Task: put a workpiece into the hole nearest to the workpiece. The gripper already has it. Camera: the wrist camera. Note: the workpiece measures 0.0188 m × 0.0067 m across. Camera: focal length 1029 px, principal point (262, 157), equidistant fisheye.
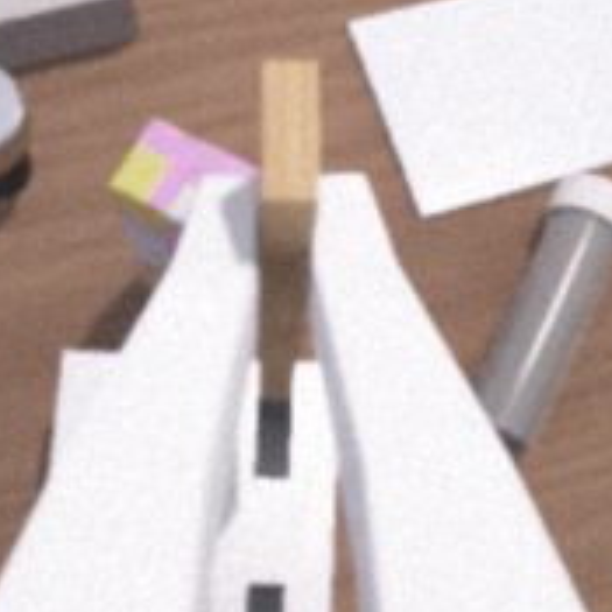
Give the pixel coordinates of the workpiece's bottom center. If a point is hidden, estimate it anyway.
(274, 351)
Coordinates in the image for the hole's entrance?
(273, 434)
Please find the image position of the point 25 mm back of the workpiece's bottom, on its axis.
(278, 306)
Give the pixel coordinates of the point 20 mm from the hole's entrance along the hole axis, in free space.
(272, 416)
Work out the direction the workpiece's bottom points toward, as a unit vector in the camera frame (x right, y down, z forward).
[-0.01, 0.47, 0.88]
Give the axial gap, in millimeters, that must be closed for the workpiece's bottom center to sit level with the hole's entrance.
Can't tell exactly when looking along the axis: probably 29 to 53 mm. A look from the side would help.
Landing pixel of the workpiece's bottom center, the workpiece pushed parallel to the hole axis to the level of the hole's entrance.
(276, 398)
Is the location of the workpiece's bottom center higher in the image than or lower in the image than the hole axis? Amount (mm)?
8.5 mm higher
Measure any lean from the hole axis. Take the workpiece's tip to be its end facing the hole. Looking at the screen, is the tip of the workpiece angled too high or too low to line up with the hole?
Too low
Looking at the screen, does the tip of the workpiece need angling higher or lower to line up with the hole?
Higher
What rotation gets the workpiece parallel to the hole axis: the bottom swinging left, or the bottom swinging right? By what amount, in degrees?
2° right
